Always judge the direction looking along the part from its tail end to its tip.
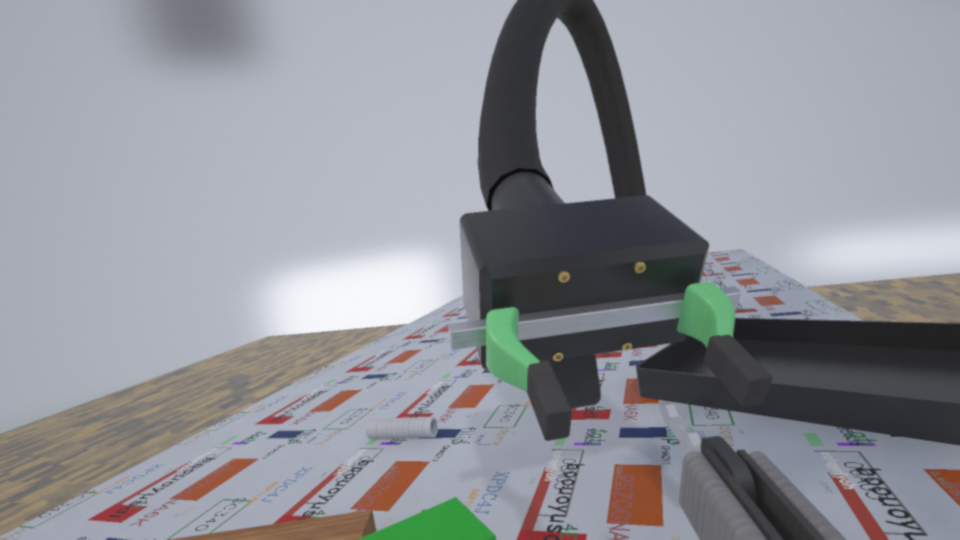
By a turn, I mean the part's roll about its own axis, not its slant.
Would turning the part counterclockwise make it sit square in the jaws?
no
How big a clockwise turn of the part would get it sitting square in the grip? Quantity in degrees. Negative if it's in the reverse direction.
9
